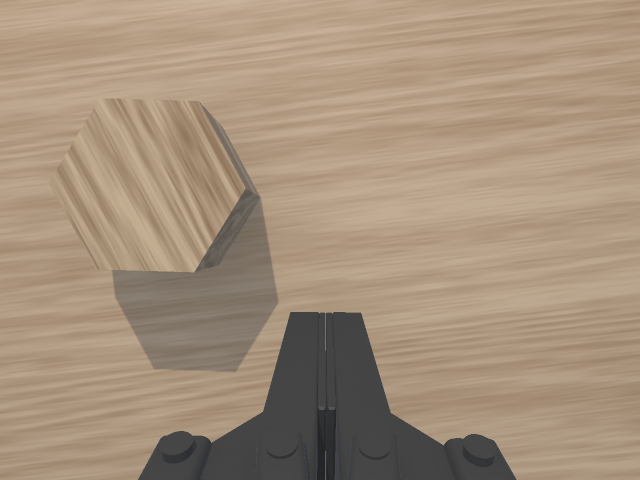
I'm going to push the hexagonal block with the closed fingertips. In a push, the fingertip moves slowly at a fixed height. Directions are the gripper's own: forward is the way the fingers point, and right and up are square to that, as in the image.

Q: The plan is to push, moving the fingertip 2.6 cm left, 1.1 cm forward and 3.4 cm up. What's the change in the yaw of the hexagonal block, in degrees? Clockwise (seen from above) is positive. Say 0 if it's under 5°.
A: -23
